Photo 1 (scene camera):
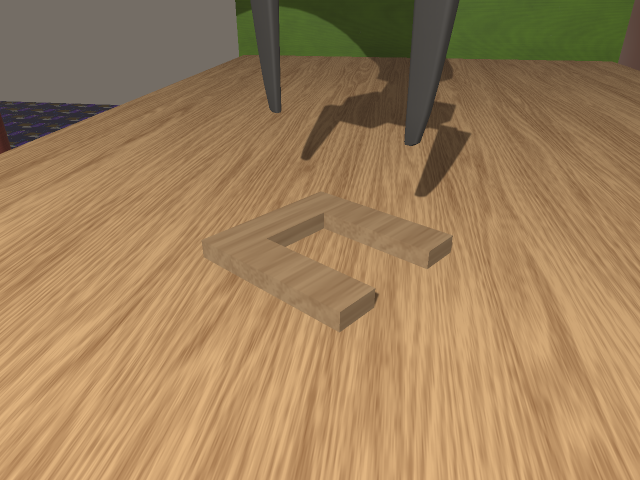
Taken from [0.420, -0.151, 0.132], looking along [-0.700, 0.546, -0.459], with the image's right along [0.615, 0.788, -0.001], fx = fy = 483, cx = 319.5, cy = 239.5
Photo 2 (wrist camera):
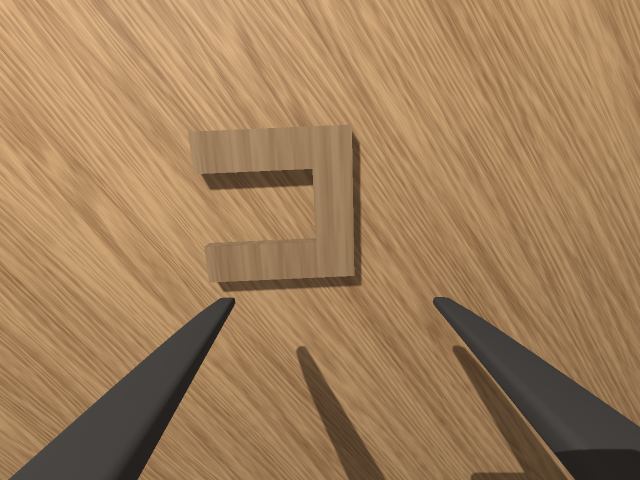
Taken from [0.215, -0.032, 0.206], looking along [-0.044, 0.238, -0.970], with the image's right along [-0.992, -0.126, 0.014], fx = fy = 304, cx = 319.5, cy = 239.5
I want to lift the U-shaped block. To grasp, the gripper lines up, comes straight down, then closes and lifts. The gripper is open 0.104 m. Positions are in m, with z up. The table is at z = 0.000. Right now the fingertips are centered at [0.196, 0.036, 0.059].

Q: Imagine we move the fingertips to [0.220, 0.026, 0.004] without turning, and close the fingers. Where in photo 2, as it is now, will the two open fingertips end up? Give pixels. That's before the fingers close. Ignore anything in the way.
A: [221, 248] and [372, 248]

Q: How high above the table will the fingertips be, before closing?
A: 0.004 m

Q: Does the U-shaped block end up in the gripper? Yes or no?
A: No

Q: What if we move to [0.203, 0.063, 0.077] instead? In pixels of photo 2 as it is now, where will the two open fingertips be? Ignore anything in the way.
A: [208, 366] and [422, 365]

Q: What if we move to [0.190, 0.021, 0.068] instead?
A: [244, 282] and [459, 281]

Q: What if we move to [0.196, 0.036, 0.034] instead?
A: [245, 283] and [418, 283]

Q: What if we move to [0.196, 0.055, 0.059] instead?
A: [233, 333] and [425, 332]

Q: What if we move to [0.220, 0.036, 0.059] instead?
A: [188, 295] and [387, 295]

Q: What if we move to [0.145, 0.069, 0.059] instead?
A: [323, 364] and [509, 363]

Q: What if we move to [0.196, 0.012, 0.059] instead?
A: [238, 257] and [443, 257]
